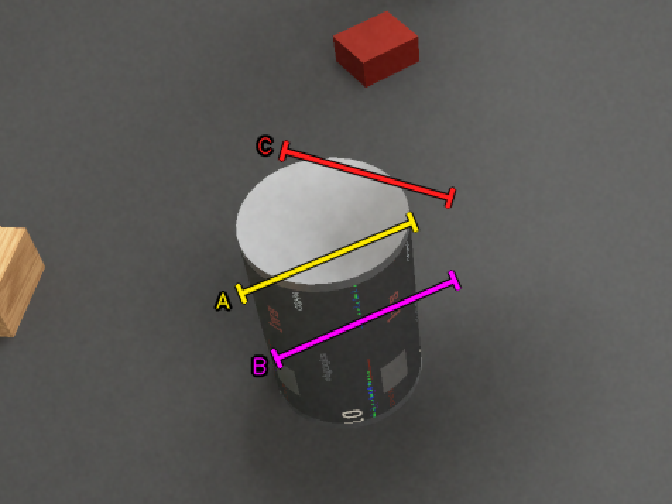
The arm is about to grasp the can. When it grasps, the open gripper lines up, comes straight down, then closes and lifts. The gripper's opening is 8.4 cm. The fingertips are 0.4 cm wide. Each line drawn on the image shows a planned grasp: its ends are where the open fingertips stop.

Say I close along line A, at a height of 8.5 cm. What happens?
It's held firmly, and lifts cleanly.
